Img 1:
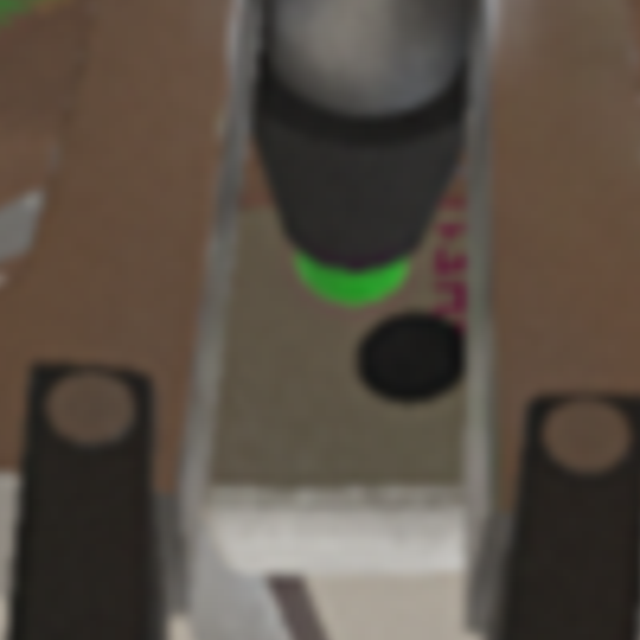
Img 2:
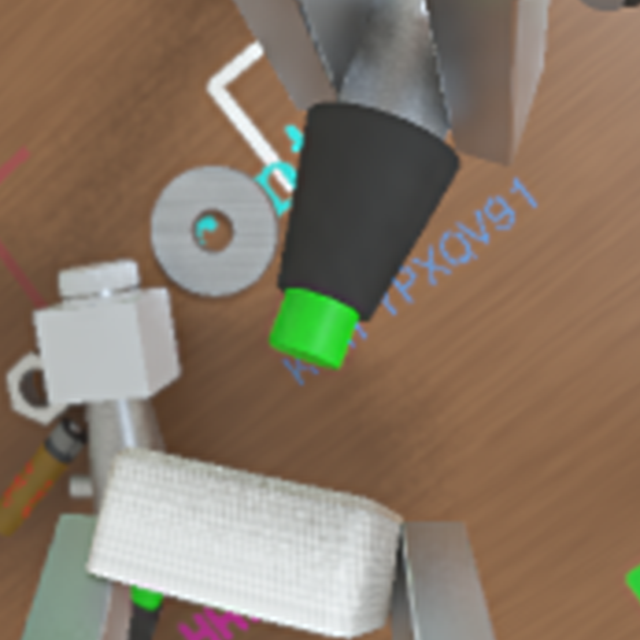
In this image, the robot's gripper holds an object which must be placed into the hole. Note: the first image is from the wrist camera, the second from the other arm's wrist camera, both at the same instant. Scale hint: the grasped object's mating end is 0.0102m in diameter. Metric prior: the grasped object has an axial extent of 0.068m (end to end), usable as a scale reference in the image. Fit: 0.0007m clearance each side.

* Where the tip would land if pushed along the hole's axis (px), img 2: (274, 483)
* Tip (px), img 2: (303, 356)
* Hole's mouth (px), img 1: (412, 357)
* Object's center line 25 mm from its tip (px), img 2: (367, 185)
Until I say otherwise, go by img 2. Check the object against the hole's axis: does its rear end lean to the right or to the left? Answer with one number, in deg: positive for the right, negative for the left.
8
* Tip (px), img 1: (352, 261)
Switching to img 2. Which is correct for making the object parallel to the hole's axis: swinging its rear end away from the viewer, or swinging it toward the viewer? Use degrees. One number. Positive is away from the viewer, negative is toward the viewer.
2
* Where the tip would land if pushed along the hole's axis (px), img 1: (371, 358)
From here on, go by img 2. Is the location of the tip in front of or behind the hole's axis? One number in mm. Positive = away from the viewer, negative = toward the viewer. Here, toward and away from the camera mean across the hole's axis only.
0.9
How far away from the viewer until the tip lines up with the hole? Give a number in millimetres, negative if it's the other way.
-0.9
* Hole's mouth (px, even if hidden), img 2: (303, 490)
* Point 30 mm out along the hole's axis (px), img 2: (352, 269)
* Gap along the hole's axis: 17.3 mm
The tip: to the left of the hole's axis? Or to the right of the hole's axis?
Left
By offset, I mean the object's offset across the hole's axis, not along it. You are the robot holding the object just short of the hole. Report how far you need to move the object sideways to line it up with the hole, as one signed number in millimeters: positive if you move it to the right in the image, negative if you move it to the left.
+3.9 mm
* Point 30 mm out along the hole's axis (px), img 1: (382, 178)
